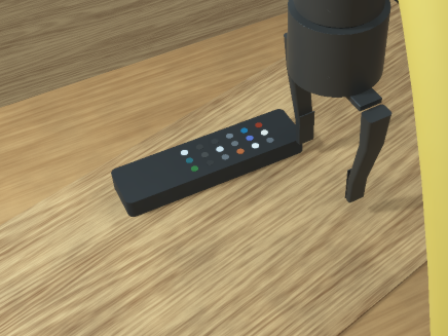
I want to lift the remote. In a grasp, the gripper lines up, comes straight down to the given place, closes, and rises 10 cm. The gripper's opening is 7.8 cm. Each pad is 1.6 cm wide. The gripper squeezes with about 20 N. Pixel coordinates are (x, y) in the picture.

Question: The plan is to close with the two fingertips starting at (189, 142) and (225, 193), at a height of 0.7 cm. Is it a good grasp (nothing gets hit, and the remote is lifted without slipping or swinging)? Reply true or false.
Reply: true
